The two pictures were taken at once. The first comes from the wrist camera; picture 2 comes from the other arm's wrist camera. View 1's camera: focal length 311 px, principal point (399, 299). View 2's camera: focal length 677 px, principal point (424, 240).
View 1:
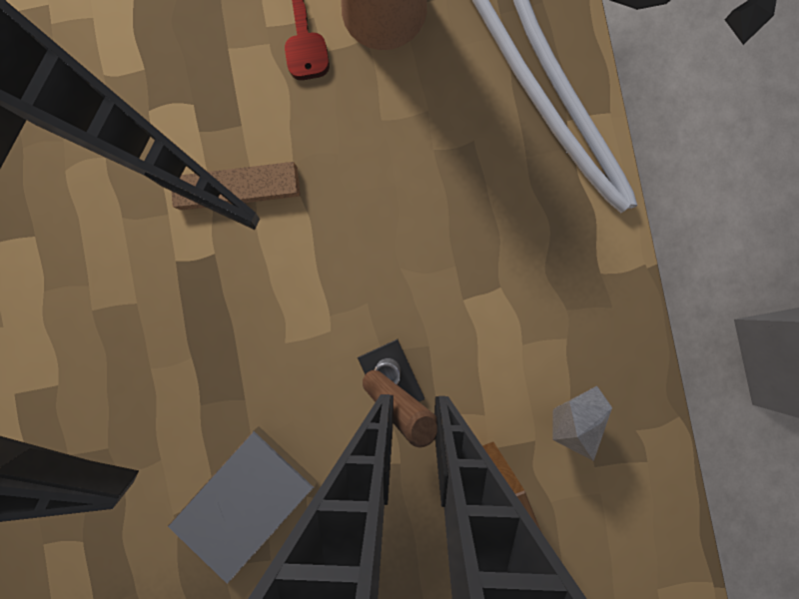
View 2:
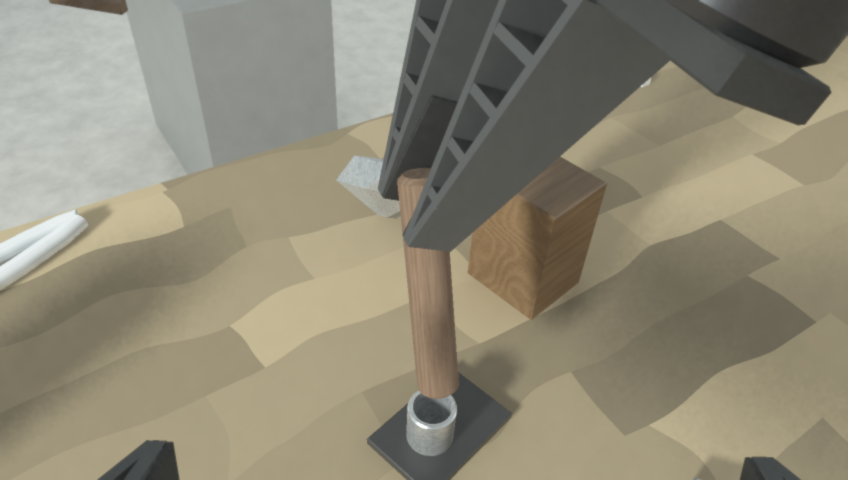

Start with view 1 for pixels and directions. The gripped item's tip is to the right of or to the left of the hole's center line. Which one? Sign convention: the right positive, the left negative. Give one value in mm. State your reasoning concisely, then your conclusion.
Tip at (373, 381), hole at (386, 376)
Gap along the axis ≈ 15.6 mm
Pushed straight in, it lands at (376, 373)
Its miss has a component of 9.9 px to the left
Scale that way ≈ 1.98 px/mm
Offset = 9.9 / 1.98 = 5.0 mm
Final answer: -5.0
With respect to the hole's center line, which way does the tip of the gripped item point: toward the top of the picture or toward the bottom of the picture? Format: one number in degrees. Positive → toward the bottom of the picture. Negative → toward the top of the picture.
-1
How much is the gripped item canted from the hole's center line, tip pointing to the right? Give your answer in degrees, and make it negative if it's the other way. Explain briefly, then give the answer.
Tip at (373, 381)
50 mm back along its center line: (414, 421)
If it were straight, that would be at (354, 422)
The difference has a component of 59.6 px to the right
At about 3.35 px/mm, that's 59.6 / 3.35 = 17.8 mm
Its back end leans asin(17.8 / 50) = 21° that way, so its tip points to the left
Final answer: -21
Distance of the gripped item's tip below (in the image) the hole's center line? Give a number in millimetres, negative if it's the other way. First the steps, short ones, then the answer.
Tip at (373, 381), hole at (386, 376)
Gap along the axis ≈ 15.6 mm
Pushed straight in, it lands at (376, 373)
Its miss has a component of 2.6 px toward the top of the picture
Scale that way ≈ 1.99 px/mm
Offset = 2.6 / 1.99 = 1.3 mm
Final answer: -1.3
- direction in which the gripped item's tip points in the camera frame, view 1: [-0.33, 0.00, 0.94]
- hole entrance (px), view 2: (432, 406)
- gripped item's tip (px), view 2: (438, 389)
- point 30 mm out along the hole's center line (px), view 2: (438, 337)
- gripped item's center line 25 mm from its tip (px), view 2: (431, 302)
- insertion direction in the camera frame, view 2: [-0.04, 0.73, 0.68]
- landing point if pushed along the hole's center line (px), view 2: (435, 423)
